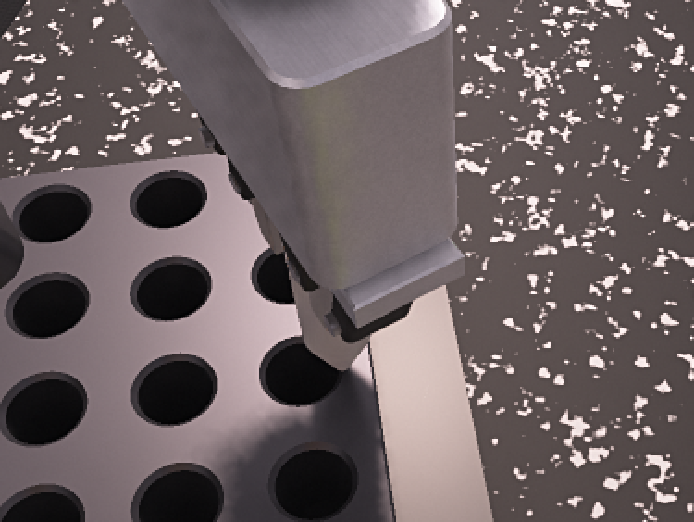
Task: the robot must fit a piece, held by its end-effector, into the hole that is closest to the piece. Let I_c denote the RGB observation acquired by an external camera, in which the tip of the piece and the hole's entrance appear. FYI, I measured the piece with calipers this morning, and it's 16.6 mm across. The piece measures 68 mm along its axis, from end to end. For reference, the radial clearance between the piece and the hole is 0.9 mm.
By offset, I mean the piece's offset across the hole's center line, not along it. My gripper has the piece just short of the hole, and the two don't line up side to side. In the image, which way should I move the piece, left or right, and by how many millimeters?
Left, 10.3 mm
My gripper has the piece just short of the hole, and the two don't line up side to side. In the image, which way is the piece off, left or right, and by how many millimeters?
Right, 10.3 mm
